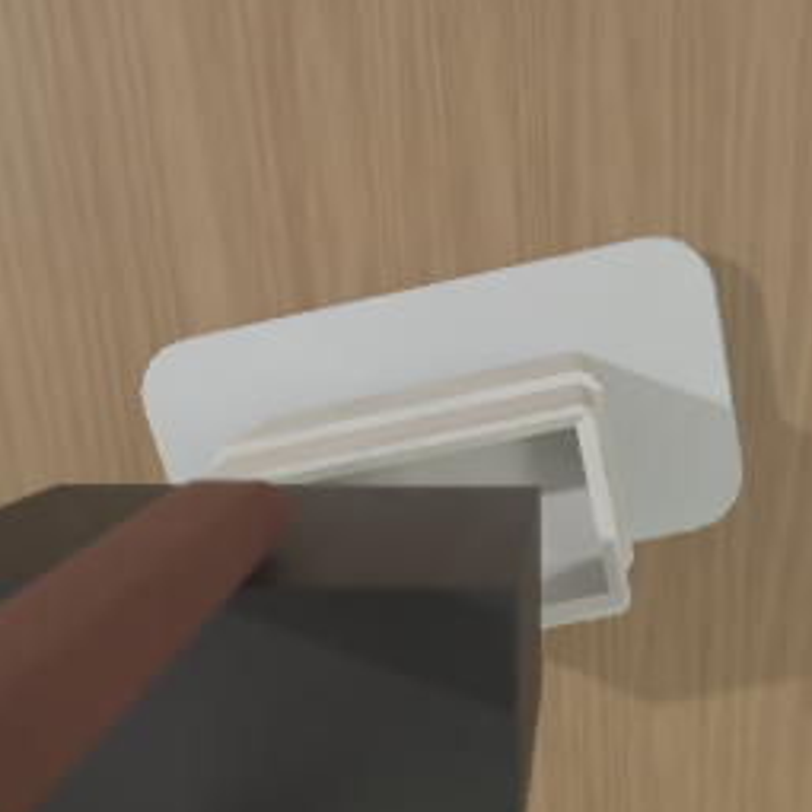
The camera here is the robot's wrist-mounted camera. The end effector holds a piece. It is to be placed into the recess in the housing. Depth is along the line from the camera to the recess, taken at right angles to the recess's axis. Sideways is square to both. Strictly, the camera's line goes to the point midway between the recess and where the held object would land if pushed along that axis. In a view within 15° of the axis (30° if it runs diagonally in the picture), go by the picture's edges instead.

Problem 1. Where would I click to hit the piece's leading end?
(307, 586)
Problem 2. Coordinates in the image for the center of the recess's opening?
(406, 552)
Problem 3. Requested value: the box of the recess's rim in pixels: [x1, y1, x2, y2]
[196, 428, 610, 668]
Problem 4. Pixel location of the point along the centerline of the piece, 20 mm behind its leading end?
(260, 637)
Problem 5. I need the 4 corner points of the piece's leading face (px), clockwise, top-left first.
(59, 482), (541, 485), (542, 684), (89, 679)
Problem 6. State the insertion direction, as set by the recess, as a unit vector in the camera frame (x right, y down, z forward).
[0.00, -0.36, 0.93]
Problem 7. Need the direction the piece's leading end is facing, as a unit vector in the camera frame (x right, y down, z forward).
[0.03, -0.33, 0.94]
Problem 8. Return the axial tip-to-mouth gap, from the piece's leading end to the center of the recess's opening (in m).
0.0375
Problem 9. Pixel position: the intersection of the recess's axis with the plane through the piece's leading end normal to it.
(368, 634)
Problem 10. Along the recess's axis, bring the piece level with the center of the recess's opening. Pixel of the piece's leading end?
(358, 513)
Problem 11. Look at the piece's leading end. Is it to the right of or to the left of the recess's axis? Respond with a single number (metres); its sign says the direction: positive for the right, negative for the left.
-0.0095
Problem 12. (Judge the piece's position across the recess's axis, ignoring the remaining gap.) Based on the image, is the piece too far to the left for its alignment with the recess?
Yes
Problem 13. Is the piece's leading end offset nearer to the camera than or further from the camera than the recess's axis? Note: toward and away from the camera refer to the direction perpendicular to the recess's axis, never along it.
nearer
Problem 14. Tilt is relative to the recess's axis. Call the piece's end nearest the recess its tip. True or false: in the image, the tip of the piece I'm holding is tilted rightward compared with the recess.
True
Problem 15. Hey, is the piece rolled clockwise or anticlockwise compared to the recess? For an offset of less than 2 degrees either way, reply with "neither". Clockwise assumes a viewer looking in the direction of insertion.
clockwise
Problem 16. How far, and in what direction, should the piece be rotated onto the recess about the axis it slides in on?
11.8 degrees counterclockwise
